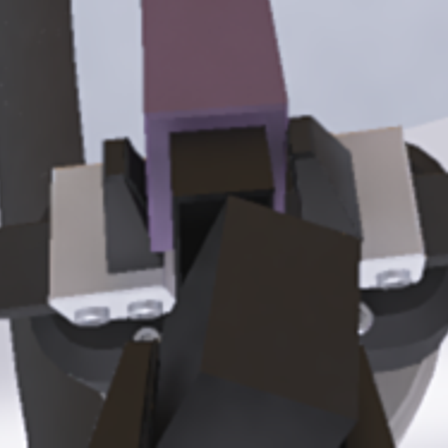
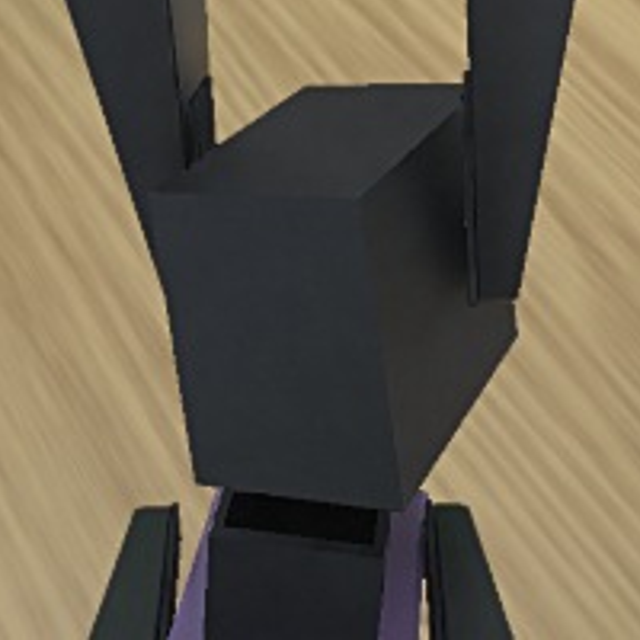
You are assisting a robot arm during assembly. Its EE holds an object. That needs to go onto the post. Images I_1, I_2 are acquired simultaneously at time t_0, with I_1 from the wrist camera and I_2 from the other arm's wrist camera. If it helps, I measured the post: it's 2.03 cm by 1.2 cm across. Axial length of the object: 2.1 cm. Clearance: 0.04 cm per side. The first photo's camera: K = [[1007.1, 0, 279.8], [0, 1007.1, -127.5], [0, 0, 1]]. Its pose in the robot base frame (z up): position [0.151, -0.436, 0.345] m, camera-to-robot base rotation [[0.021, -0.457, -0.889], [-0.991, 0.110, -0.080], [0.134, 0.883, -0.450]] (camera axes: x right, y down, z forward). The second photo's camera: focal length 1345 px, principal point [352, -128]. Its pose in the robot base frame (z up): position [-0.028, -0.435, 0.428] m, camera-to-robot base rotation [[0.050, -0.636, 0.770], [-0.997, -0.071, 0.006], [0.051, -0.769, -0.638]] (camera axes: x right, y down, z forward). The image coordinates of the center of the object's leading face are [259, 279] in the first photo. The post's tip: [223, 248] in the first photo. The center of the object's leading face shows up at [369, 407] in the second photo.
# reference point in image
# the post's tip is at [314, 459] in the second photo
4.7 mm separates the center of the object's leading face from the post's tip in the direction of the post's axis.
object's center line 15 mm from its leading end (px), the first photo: [244, 401]
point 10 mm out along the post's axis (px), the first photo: [230, 324]
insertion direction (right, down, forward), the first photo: [-0.13, -0.54, 0.83]
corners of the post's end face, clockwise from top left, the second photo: [258, 378], [401, 395], [383, 559], [208, 536]
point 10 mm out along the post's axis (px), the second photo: [322, 336]
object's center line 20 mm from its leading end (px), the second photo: [331, 149]
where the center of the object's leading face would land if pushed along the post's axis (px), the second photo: [364, 464]
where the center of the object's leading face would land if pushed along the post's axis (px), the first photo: [254, 245]
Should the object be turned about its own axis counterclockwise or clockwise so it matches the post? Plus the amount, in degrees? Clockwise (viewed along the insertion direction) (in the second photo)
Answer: counterclockwise, 19°
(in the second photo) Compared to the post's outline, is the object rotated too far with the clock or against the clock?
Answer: with
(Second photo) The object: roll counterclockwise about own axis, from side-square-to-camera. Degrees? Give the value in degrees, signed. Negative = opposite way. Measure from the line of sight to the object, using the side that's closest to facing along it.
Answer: -28
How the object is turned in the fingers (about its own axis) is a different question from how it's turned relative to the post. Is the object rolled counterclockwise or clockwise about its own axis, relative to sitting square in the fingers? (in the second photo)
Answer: clockwise
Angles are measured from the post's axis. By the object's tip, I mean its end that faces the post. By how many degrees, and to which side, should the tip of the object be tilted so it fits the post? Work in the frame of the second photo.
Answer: 12° to the left
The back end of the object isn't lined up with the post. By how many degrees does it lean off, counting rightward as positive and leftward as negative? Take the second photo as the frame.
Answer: -12°
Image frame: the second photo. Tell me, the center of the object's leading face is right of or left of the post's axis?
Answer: right
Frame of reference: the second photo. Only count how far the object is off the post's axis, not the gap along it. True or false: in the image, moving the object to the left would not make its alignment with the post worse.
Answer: True
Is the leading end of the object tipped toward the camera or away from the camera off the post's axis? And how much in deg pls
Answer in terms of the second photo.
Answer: toward, 3°
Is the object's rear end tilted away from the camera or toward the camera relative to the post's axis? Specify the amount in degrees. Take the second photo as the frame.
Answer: away, 3°
